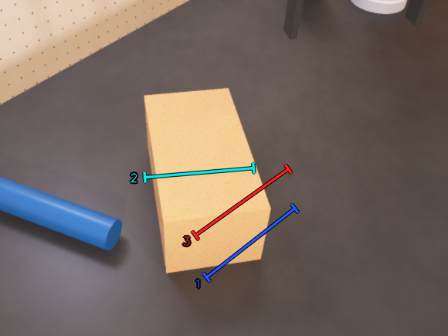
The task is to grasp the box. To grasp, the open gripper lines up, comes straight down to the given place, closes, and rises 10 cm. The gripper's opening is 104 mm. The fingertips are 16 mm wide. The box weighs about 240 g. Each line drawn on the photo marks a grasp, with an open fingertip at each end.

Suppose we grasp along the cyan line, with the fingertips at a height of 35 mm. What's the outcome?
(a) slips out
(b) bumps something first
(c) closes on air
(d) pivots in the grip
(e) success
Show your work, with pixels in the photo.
Open fingertips: (144, 177) and (253, 168)
Way in: clear.
The fingers overlap it by 38 mm from their tips.
Width at the pads: 85 mm
Once gripped, the pads press on it head-on.
Weight: about 240 g
Center of mass: (199, 173), 3 mm horizontally from the middle of where it's gripped
The pads can hold that.
Answer: e
